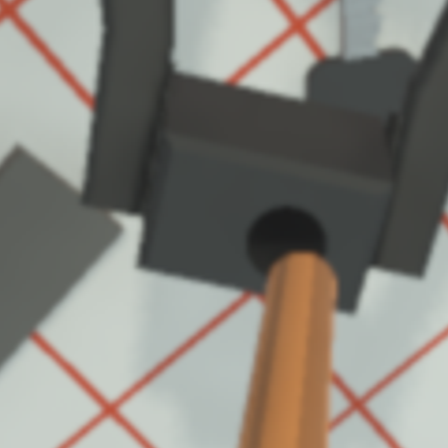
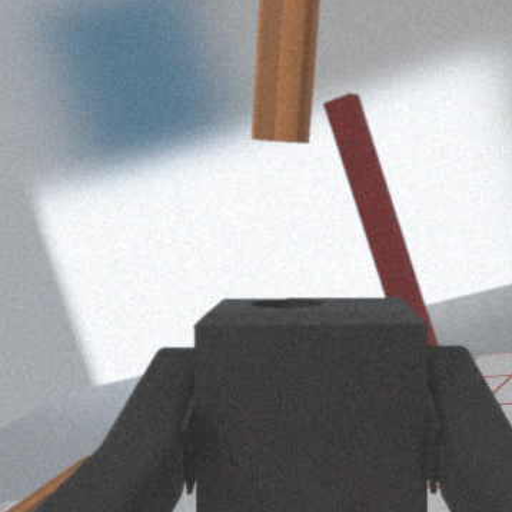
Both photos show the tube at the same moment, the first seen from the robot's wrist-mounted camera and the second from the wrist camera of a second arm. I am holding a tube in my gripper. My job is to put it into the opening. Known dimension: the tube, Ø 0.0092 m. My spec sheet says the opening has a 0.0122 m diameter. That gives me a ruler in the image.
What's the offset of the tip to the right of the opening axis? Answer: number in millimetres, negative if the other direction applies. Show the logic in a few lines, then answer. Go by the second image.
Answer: Tip at [280, 141], opening at [287, 303]
Gap along the axis ≈ 26.3 mm
Pushed straight in, it lands at [282, 307]
Its miss has a component of 5.4 px to the left
Scale that way ≈ 6.16 px/mm
Offset = 5.4 / 6.16 = 0.9 mm
Answer: -0.9

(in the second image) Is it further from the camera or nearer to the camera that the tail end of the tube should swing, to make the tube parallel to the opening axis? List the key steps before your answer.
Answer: Tip at [280, 141]
10 mm back along its center line: [284, 76]
If it were straight, that would be at [279, 77]
The difference has a component of 2.0 px nearer to the camera
At about 1.35 px/mm, that's 2.0 / 1.35 = 1.5 mm
Its tail end leans asin(1.5 / 10) = 9° that way, so its tip points further from the camera
Answer: Further

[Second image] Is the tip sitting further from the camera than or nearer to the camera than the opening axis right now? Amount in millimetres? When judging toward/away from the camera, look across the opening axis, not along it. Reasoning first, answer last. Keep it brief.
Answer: The second image: tip at [280, 141], opening at [287, 303]
The first image: tip at [301, 286], opening at [286, 244]
Let g be the gap along the axis, d the offset away from the second image's camera, and s the offset to the right in the second image
s ≈ -0.9 mm
In the second image it looks 25.4 mm out along the axis: 0.99 g + 0.12 d = 25.4
In the first image it looks 5.7 mm out along the axis: 0.39 g + 0.9 d - 0.19 s = 5.7
Solving: g = 26.3 mm, d = -5.3 mm
Answer: Nearer, 5.3 mm
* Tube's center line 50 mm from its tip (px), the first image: [288, 402]
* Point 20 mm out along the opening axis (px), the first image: [287, 299]
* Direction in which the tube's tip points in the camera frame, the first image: [0.05, -0.34, 0.94]
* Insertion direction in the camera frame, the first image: [0.00, -0.49, 0.87]
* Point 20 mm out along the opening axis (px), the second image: [286, 182]
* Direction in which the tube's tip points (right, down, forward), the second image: [-0.07, 0.98, 0.18]
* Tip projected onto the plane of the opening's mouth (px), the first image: [298, 213]
